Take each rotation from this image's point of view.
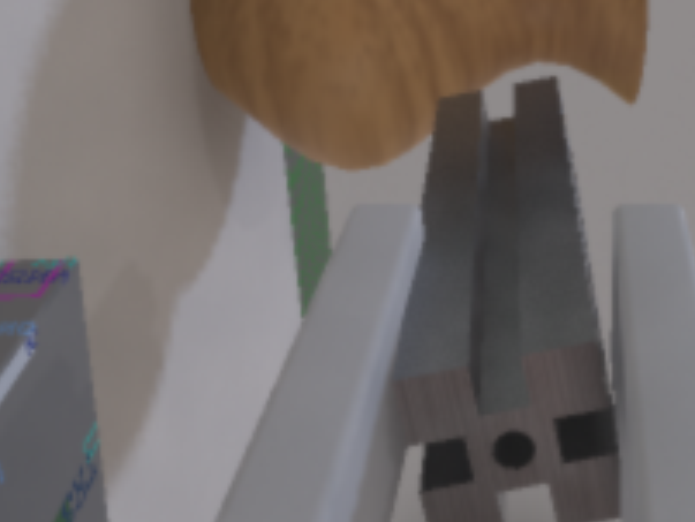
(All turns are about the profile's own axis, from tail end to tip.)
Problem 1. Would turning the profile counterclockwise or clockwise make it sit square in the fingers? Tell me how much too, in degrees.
clockwise, 10°
